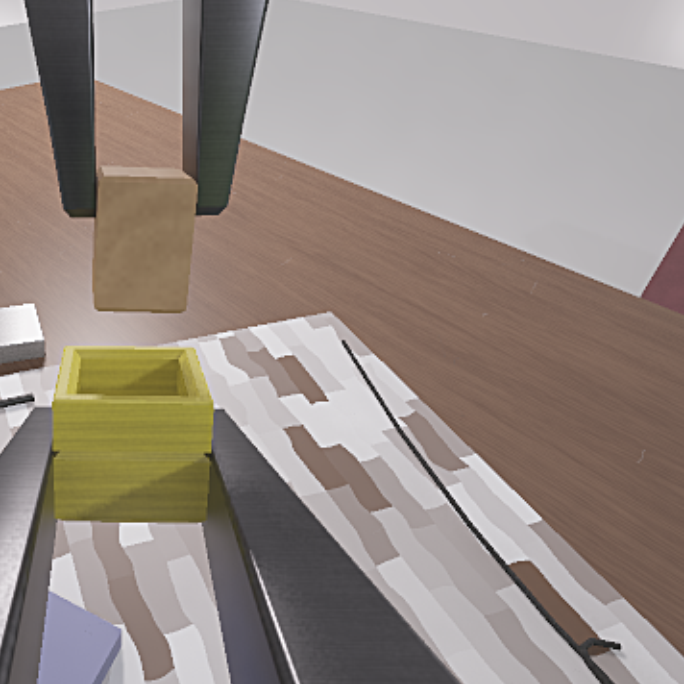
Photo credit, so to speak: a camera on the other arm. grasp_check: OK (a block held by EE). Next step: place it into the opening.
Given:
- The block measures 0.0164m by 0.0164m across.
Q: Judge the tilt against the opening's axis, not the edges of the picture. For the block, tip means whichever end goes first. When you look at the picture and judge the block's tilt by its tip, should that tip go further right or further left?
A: The tip should go further right.
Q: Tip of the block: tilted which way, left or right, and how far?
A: 2° to the left
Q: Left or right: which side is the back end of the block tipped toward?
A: Right
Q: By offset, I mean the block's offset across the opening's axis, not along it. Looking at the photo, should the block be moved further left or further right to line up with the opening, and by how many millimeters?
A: Further left, 1 mm
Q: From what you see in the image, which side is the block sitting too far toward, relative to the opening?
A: The right
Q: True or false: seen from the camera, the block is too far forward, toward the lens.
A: False
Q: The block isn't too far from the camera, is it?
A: Yes, it is.
